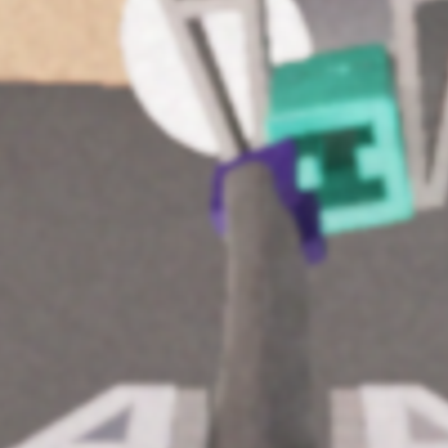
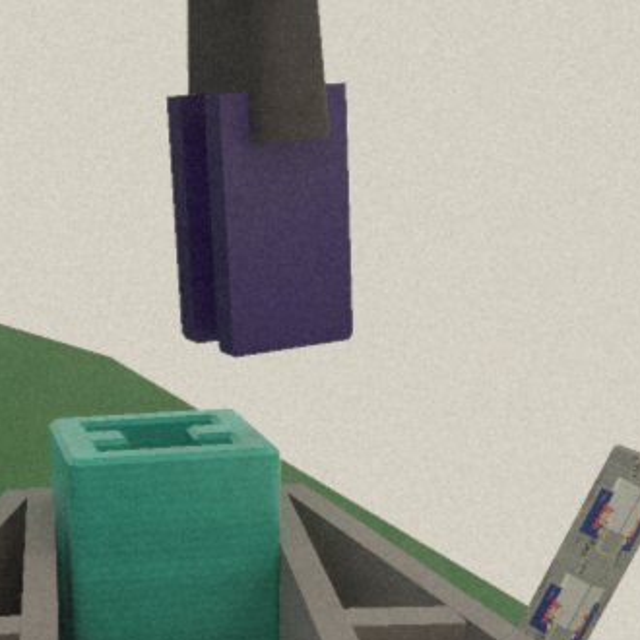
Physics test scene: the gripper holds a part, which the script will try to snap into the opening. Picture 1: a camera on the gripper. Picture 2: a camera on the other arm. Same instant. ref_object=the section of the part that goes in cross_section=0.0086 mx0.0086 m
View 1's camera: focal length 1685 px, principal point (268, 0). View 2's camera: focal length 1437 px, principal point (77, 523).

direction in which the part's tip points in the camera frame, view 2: [0.09, 0.95, 0.30]

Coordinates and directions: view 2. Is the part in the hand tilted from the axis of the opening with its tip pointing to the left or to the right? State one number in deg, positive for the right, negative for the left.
3

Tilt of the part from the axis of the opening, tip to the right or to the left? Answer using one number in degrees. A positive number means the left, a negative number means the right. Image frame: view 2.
-3
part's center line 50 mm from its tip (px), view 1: (268, 386)
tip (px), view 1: (268, 184)
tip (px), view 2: (265, 339)

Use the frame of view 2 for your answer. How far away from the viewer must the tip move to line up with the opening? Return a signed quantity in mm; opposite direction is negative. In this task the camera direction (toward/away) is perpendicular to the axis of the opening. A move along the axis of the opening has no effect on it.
0.4
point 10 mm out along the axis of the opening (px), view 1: (338, 201)

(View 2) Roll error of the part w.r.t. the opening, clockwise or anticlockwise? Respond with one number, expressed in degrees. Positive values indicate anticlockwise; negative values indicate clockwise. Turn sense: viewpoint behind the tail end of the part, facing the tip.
12
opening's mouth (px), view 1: (338, 169)
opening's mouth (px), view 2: (158, 431)

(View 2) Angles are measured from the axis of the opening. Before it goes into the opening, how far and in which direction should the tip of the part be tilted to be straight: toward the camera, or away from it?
2° toward the camera

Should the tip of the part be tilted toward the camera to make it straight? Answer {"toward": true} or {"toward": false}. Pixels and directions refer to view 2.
{"toward": true}
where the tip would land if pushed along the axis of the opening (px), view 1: (271, 164)
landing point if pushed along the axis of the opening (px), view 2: (265, 431)
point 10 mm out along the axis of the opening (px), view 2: (155, 287)
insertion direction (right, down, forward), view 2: [0.04, 0.96, 0.27]

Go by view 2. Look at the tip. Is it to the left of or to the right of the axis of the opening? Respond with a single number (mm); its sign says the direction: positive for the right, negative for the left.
7.4

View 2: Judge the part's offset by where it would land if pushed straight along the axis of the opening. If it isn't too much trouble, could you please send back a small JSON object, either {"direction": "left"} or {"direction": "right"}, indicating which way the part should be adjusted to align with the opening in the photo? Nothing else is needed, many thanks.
{"direction": "left"}
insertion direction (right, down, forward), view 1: [0.05, -0.24, 0.97]

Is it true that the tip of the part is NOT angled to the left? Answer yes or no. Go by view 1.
no
